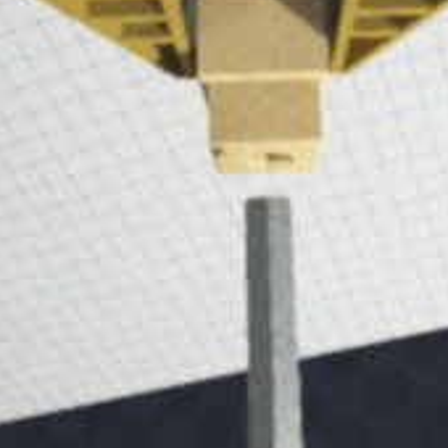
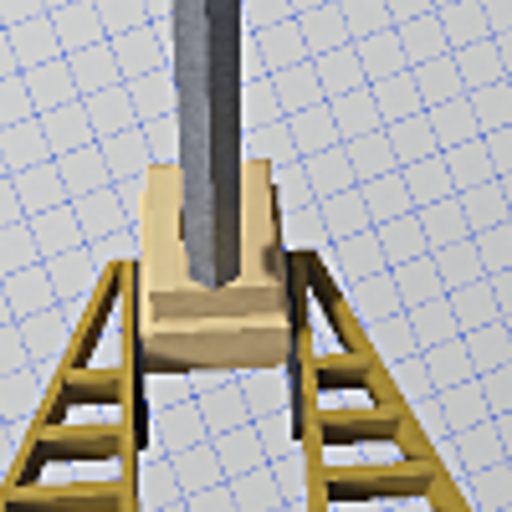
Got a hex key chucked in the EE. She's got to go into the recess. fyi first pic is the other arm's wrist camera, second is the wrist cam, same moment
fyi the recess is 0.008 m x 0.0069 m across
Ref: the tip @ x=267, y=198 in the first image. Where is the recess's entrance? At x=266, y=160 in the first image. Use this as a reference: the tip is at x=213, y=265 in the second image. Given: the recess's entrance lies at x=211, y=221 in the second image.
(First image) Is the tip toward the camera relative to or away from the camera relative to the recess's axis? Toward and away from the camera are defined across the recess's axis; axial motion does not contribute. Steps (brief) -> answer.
The first image: tip at x=267, y=198, recess at x=266, y=160
The second image: tip at x=213, y=265, recess at x=211, y=221
Let g be the gap along the axis, d the offset away from the first image's camera, and s the offset to the right in the first image
s ≈ 0.0 mm
In the first image it looks 5.5 mm out along the axis: 0.97 g + 0.26 d = 5.5
In the second image it looks -5.3 mm out along the axis: 0.44 g + 0.9 d - 0.01 s = -5.3
Solving: g = 8.3 mm, d = -10.0 mm
Answer: toward
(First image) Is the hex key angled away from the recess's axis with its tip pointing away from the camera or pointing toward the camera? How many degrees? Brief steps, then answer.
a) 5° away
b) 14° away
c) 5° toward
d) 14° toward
If it were straight, the hex key would be seen about 78° from end-on
It's seen about 83° from end-on
Its tail end leans 83 - 78 = 5° away from the camera, so its tip points toward the camera
Answer: c
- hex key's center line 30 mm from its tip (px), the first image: x=274, y=426
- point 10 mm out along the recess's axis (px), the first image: x=268, y=222
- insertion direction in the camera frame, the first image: [-0.04, -0.93, 0.37]
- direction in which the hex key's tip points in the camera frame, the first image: [-0.04, -0.96, 0.28]
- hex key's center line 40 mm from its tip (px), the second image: x=207, y=68
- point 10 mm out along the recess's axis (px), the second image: x=210, y=187
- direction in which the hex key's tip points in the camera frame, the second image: [-0.01, 0.67, 0.74]
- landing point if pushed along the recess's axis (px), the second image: x=214, y=292
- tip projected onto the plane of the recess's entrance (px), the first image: x=265, y=142
